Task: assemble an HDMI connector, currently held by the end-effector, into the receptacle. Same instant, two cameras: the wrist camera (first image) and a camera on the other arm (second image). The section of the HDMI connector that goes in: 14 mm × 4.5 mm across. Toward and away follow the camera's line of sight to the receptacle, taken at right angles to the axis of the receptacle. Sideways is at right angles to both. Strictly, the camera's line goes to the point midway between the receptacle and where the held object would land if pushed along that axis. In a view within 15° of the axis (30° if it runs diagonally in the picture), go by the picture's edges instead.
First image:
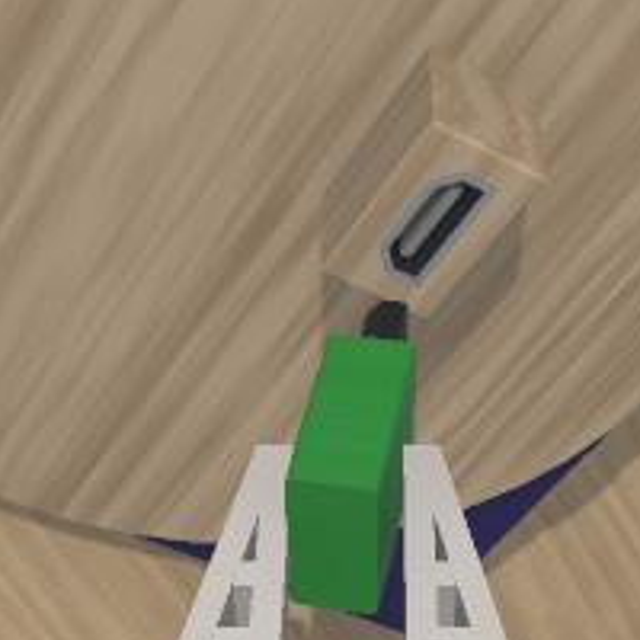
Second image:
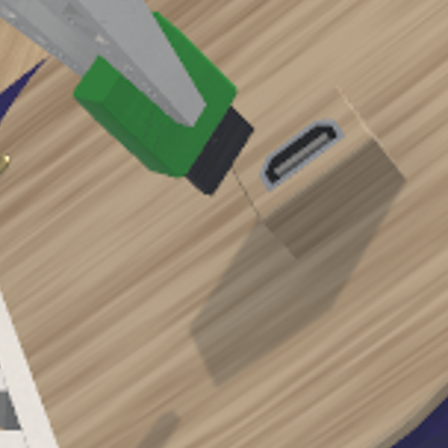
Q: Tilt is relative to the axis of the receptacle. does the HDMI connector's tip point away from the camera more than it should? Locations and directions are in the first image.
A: yes
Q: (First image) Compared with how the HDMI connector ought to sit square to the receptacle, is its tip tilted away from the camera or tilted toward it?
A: Away from the camera
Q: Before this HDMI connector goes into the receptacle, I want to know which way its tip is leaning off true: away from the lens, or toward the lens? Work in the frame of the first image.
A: Away from the lens
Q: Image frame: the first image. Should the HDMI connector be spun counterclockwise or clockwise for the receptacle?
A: Clockwise
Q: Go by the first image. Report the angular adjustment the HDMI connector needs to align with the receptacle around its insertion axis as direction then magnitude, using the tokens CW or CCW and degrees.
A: CW 31
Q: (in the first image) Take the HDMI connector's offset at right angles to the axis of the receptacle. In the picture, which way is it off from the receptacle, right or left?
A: left
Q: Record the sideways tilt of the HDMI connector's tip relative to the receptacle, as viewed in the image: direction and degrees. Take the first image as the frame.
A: Right, 10°
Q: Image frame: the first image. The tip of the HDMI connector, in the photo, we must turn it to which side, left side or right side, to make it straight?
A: left
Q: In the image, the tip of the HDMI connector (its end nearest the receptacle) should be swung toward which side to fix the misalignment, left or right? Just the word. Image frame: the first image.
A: left
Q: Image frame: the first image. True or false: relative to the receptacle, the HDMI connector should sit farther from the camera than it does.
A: False
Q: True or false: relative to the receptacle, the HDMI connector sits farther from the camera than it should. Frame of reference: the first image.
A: True
